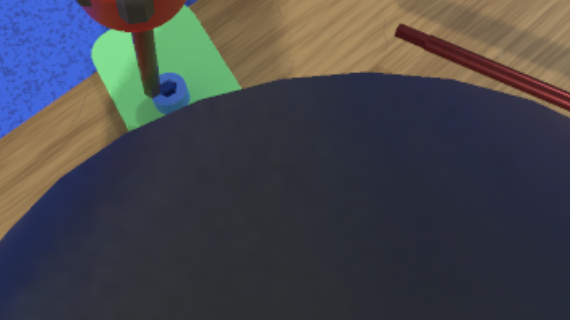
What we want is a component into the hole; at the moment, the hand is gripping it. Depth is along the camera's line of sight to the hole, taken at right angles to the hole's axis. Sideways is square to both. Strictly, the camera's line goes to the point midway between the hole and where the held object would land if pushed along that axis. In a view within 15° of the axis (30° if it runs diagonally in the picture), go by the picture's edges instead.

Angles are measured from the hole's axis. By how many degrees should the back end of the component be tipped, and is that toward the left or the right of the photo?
5°, toward the left.

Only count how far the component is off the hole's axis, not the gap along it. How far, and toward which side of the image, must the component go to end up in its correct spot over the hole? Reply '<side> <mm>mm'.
right 4.3mm

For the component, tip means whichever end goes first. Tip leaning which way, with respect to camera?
Away from the camera.
